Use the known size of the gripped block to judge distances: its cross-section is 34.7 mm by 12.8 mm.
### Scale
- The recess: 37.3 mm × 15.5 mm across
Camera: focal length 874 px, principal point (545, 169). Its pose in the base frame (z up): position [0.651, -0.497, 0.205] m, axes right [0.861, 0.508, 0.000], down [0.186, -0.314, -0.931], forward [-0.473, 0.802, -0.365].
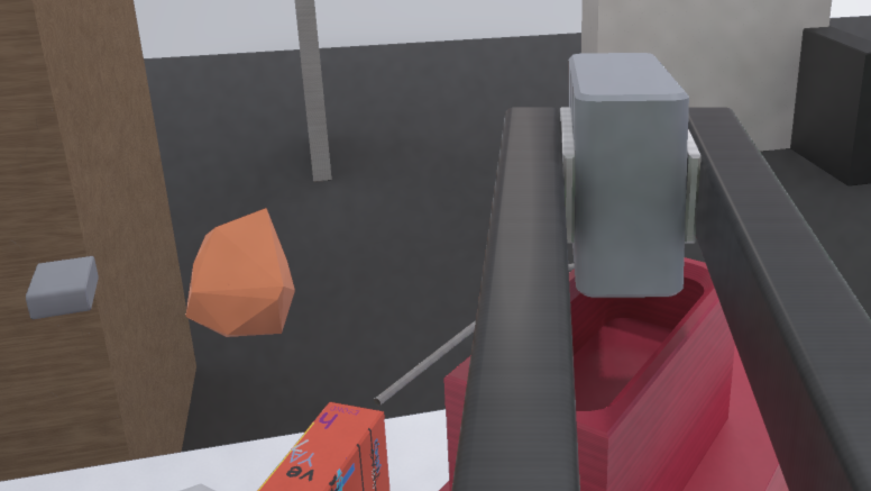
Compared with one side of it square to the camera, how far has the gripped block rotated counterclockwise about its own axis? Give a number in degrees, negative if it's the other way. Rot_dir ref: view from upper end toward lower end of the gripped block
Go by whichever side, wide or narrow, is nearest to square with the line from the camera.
5
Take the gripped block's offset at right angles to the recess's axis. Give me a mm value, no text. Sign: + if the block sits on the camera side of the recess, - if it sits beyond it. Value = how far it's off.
-4.9
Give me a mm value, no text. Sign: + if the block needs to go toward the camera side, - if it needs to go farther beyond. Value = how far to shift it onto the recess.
4.9
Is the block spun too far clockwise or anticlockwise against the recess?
anticlockwise
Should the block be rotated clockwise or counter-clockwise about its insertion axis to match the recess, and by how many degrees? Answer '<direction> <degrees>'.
clockwise 31
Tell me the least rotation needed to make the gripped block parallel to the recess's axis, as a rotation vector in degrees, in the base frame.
[5, 4, 0]
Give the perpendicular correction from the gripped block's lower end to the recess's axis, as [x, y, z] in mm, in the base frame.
[1.1, -5.0, 0.0]
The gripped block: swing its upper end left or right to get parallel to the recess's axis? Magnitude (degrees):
Right, 1 degree
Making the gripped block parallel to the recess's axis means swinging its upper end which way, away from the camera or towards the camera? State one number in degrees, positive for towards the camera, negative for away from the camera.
6
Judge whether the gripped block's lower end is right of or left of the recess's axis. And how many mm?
Right, 1.2 mm
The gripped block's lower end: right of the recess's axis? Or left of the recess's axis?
Right
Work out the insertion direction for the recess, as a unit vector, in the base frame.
[0.00, 0.00, -1.00]
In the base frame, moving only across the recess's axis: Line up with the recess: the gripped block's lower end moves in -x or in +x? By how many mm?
+x, 1.1 mm
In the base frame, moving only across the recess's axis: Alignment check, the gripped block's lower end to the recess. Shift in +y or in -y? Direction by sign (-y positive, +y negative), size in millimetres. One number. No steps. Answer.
5.0
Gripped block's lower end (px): (619, 247)
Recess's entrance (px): (608, 317)
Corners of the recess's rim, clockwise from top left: (482, 369), (618, 250), (712, 274), (595, 409)
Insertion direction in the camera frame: [0.00, 0.93, 0.37]
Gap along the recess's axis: 8.1 mm
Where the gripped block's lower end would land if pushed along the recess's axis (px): (617, 299)
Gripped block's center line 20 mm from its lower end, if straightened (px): (624, 106)
